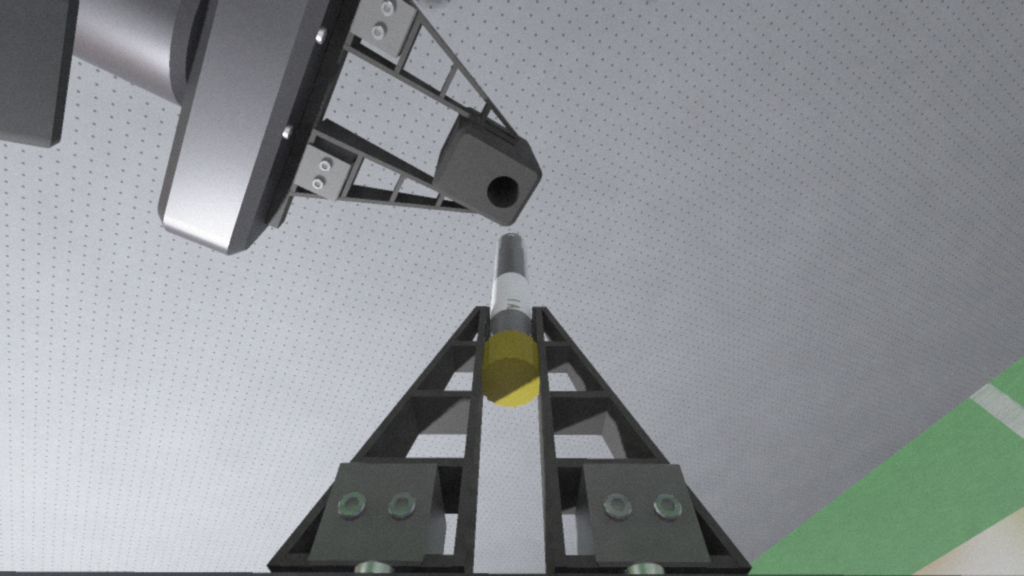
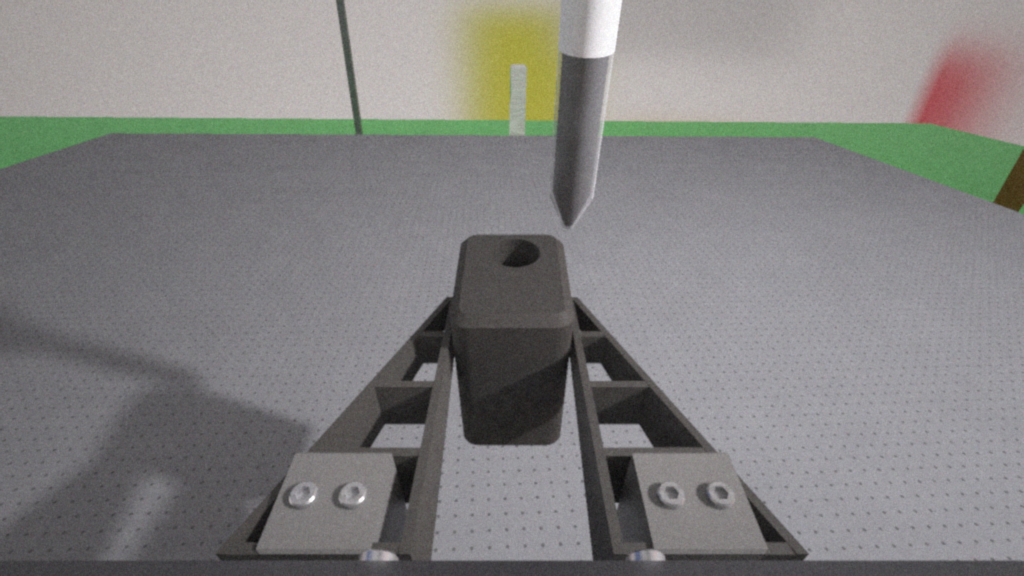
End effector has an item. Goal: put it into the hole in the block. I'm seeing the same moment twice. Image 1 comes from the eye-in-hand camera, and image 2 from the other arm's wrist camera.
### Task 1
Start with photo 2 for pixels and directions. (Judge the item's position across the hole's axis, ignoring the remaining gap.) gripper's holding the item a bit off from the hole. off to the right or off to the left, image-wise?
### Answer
to the right
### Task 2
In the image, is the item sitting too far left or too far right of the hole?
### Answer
Right
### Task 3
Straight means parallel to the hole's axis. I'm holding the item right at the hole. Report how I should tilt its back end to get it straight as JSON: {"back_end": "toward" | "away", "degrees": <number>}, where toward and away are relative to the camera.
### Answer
{"back_end": "away", "degrees": 5}
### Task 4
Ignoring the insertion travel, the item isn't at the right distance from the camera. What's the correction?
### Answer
Bring it closer to the camera.
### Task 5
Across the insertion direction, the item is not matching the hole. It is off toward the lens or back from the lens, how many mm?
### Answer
Back from the lens, 14 mm.
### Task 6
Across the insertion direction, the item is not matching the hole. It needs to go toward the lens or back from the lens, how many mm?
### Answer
Toward the lens, 14 mm.
